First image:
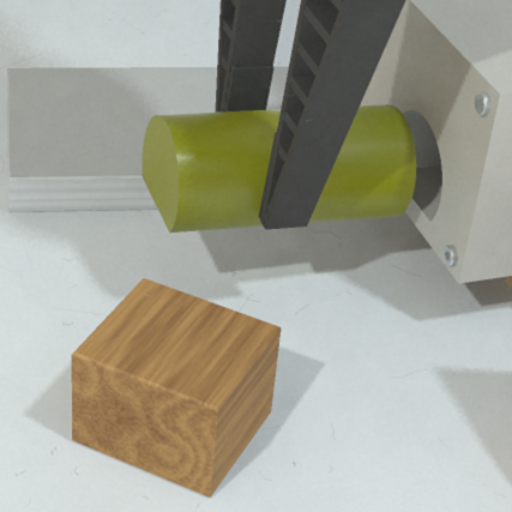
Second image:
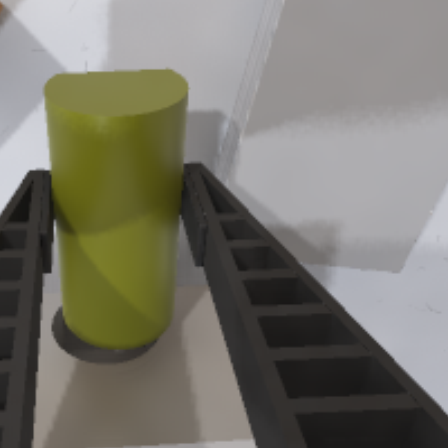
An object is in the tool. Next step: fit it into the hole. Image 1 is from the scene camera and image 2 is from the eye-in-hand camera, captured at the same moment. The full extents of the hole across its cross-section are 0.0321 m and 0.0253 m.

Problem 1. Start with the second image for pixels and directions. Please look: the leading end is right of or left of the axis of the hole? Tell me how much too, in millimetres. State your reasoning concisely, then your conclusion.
Leading end at [118, 306], hole at [106, 323]
Gap along the axis ≈ 6.7 mm
Pushed straight in, it lands at [118, 324]
Its miss has a component of 11.8 px right
Scale that way ≈ 3.42 px/mm
Offset = 11.8 / 3.42 = 3.5 mm
=> Right, 3.5 mm
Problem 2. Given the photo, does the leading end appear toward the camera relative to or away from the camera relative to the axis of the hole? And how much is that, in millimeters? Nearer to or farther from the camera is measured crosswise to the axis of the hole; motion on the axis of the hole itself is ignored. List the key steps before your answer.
The second image: leading end at [118, 306], hole at [106, 323]
The first image: leading end at [388, 162], hole at [415, 168]
Let g be the gap along the axis, d the offset away from the second image's camera, and s the offset to the right in the second image
s ≈ 3.5 mm
In the second image it looks 4.7 mm out along the axis: 0.75 g + 0.66 d - 0.01 s = 4.7
In the first image it looks -2.6 mm across the axis (down is positive): 0.77 d - 0.63 s = -2.6
Solving: g = 6.8 mm, d = -0.5 mm
=> Toward, 0.5 mm
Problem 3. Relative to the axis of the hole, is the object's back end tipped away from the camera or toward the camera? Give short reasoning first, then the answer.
Leading end at [118, 306]
50 mm back along its center line: [116, 152]
If it were straight, that would be at [117, 145]
The difference has a component of 6.4 px toward the camera
At about 1.69 px/mm, that's 6.4 / 1.69 = 3.8 mm
Its back end leans asin(3.8 / 50) = 4° that way, so its leading end points away from the camera
=> Toward
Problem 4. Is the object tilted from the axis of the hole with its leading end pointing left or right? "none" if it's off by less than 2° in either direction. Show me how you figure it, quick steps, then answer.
Leading end at [118, 306]
50 mm back along its center line: [116, 152]
If it were straight, that would be at [117, 145]
The difference has a component of 1.0 px left
At about 4.18 px/mm, that's 1.0 / 4.18 = 0.2 mm
Its back end leans asin(0.2 / 50) = 0° that way
=> none
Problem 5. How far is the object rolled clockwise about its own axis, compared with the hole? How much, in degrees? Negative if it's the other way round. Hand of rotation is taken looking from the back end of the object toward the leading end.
+1
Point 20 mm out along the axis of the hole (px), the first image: [348, 176]
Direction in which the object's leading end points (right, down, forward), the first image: [0.95, -0.08, 0.31]
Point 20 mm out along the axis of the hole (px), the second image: [105, 268]
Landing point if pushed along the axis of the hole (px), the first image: [411, 159]
